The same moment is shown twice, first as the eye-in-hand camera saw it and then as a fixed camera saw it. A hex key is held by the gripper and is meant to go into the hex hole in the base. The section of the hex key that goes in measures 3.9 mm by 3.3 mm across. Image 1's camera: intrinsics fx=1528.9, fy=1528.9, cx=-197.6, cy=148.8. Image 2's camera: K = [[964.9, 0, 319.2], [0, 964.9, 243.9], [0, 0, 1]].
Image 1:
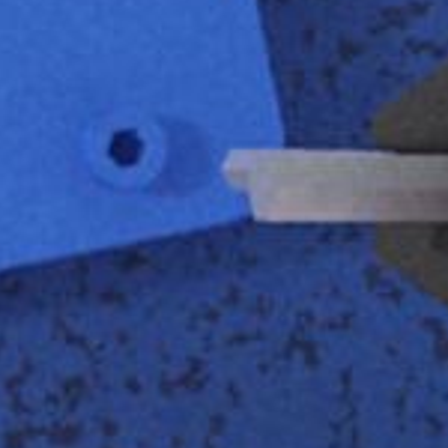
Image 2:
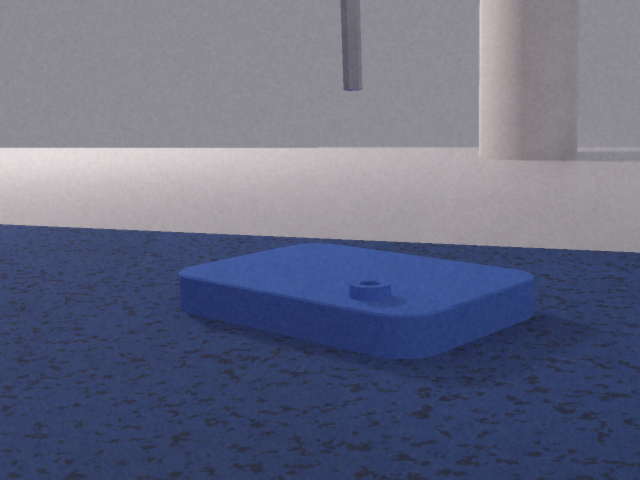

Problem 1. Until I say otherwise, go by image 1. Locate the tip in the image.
(242, 168)
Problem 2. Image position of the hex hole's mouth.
(127, 148)
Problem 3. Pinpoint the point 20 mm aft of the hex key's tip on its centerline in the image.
(345, 174)
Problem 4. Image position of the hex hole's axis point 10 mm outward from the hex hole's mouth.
(153, 145)
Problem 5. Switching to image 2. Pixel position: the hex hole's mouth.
(369, 283)
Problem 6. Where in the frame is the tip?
(352, 90)
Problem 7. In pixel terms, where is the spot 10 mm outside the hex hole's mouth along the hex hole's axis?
(369, 236)
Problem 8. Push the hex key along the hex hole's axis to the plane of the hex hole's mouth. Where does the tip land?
(355, 284)
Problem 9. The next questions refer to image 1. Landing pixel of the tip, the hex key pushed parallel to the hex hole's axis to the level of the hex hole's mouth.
(118, 175)
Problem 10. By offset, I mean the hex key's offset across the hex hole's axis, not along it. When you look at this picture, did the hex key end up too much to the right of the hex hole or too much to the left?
left
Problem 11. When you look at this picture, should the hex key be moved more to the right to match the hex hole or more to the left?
right
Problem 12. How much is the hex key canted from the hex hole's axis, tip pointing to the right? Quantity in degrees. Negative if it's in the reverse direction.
-1
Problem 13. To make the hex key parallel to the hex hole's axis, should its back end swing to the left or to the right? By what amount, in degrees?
Left, 1°
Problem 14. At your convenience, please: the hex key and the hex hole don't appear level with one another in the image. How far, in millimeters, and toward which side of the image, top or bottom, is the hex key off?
Toward the bottom, 3.0 mm
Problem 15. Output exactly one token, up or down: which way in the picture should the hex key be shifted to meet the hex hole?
up
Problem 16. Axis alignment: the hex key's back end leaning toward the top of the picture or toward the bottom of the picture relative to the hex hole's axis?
Down
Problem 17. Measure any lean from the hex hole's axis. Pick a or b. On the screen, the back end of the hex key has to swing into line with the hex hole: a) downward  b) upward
b
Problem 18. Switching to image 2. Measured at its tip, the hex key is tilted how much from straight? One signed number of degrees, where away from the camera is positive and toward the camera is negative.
+2°
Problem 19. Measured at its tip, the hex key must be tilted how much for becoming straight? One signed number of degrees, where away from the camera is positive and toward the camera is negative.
-2°
